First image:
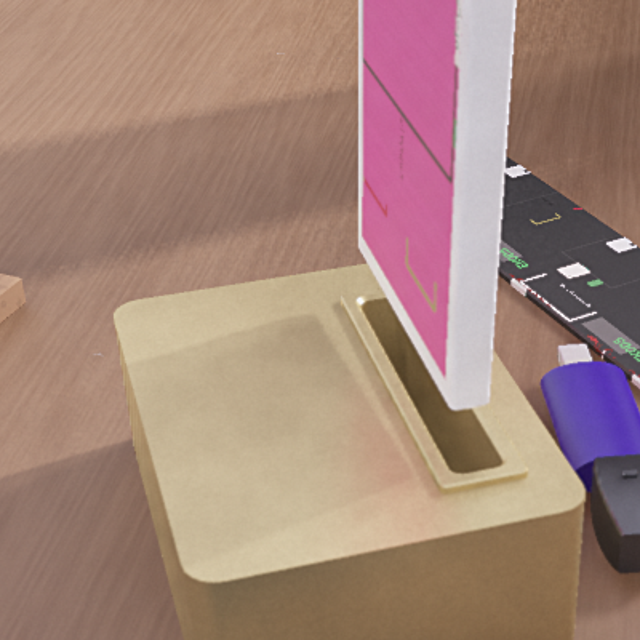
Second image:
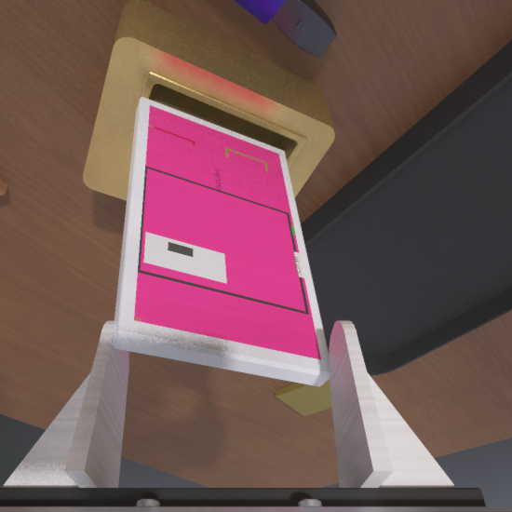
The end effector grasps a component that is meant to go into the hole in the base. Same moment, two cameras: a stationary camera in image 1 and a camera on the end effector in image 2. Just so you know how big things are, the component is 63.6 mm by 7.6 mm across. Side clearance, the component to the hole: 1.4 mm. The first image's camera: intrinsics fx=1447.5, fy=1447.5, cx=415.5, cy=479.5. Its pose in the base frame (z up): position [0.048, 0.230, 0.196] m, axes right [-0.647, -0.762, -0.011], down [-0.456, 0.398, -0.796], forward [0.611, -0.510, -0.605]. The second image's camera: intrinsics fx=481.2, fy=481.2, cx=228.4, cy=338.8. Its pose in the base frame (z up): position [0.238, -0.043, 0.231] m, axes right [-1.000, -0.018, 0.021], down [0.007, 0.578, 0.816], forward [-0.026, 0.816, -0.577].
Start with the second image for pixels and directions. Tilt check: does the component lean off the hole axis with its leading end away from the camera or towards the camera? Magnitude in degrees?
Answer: 1° away

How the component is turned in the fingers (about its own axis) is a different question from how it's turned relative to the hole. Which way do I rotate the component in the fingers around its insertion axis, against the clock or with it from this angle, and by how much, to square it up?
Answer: Against the clock, 24°

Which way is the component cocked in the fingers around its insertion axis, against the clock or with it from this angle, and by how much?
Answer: With the clock, 24°

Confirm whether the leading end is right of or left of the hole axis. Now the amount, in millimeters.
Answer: 5.0 mm left

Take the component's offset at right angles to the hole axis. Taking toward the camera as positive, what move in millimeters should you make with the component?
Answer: -2.5 mm

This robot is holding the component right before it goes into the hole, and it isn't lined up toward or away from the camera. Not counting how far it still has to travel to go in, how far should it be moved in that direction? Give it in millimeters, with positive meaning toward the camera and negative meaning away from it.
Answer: -2.5 mm
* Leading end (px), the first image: (418, 322)
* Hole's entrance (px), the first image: (426, 373)
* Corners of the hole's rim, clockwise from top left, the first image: (357, 298), (403, 291), (507, 462), (453, 473)
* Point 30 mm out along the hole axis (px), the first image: (425, 240)
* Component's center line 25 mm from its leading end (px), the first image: (421, 210)
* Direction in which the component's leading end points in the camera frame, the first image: [-0.02, 0.78, 0.62]
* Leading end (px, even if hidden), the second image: (213, 132)
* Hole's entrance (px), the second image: (225, 125)
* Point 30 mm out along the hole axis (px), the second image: (226, 168)
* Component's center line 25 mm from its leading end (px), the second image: (216, 168)
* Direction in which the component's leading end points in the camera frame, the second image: [-0.06, -0.81, 0.59]
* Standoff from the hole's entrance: 8.8 mm
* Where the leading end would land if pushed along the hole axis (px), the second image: (213, 120)
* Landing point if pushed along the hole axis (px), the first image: (418, 359)
